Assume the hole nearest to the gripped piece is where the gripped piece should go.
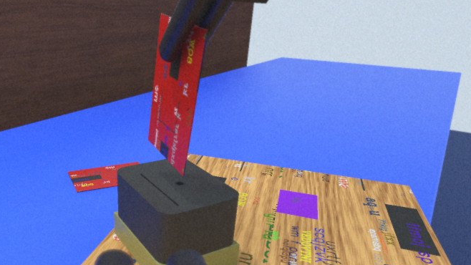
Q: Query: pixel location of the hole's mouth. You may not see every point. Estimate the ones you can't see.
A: (157, 188)
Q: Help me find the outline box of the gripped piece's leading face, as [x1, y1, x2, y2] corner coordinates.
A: [148, 140, 183, 175]
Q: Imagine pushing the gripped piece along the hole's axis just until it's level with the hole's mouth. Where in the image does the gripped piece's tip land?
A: (163, 186)
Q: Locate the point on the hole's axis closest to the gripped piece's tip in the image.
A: (158, 158)
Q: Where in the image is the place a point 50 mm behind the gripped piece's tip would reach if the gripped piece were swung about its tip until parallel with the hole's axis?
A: (166, 81)
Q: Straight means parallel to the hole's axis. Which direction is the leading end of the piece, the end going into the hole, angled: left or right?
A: left
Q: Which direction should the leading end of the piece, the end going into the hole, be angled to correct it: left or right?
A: right
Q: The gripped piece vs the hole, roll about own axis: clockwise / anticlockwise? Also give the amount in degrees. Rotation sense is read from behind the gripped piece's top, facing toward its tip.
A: Clockwise, 3°
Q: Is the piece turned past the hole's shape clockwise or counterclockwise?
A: clockwise
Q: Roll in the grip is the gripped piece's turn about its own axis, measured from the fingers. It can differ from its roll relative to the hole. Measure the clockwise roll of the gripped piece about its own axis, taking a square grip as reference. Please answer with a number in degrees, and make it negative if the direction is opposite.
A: -7
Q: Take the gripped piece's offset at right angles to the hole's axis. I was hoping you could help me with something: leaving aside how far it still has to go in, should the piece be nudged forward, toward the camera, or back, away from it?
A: forward
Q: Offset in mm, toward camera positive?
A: -3.4 mm
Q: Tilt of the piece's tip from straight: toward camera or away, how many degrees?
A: Away, 5°
